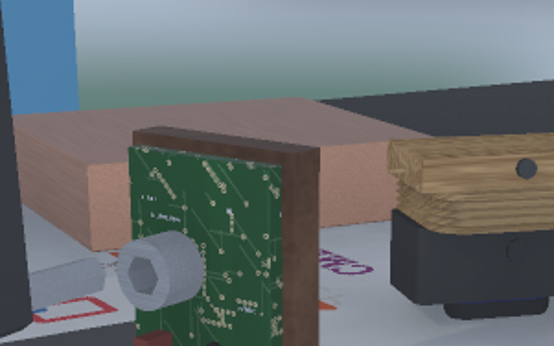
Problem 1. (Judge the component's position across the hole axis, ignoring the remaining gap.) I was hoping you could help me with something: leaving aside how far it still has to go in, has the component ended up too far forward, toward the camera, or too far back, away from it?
back
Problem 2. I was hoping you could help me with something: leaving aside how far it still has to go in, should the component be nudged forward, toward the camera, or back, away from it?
forward
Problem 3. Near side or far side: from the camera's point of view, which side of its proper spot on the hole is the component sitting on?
Far side
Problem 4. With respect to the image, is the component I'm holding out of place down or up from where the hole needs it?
up
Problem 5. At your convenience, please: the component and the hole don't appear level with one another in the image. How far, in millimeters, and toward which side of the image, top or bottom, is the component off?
Toward the top, 2.8 mm
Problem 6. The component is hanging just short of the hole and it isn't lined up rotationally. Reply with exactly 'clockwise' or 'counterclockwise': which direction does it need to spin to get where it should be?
clockwise
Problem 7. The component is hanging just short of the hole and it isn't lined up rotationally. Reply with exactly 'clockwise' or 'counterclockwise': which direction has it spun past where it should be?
counterclockwise
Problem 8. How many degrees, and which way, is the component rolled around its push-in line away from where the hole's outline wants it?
14° counterclockwise.
